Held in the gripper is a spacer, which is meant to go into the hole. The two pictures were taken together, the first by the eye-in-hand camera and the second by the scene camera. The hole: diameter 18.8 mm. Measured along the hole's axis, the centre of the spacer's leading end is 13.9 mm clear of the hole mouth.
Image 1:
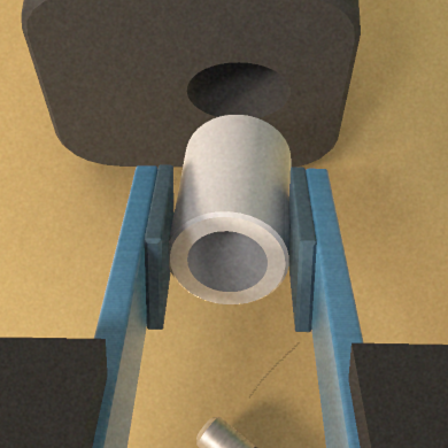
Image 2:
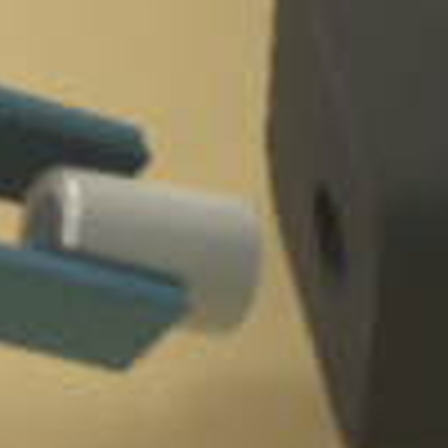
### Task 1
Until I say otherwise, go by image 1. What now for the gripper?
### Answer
Tilt the spacer's tail end 3° right and 26° away from the camera, pivoting on its leading end. Then slide it straight in.
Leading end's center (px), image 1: (238, 159)
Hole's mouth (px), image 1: (238, 92)
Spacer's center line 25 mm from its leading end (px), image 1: (228, 254)
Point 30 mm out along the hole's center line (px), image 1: (236, 244)
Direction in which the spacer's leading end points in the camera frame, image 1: [0.07, -0.56, 0.82]
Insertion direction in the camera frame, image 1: [0.02, -0.87, 0.50]
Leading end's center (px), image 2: (228, 269)
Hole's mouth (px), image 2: (331, 251)
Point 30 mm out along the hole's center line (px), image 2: (107, 288)
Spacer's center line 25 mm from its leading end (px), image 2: (56, 239)
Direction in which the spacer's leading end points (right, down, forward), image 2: [0.89, 0.16, 0.43]
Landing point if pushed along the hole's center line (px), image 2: (331, 251)
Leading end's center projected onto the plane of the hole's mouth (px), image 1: (239, 92)
